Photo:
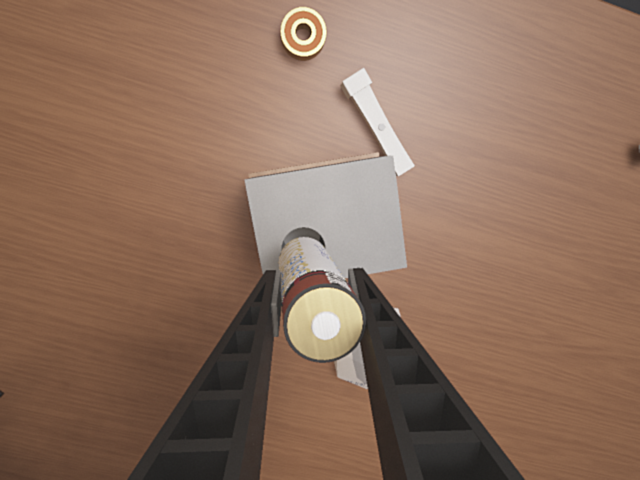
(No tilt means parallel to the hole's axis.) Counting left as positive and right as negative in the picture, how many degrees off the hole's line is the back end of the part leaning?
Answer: -3°

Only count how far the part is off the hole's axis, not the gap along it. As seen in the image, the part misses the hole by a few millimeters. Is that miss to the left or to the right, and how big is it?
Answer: To the left, 0.8 mm

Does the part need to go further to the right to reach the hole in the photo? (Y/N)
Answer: Y
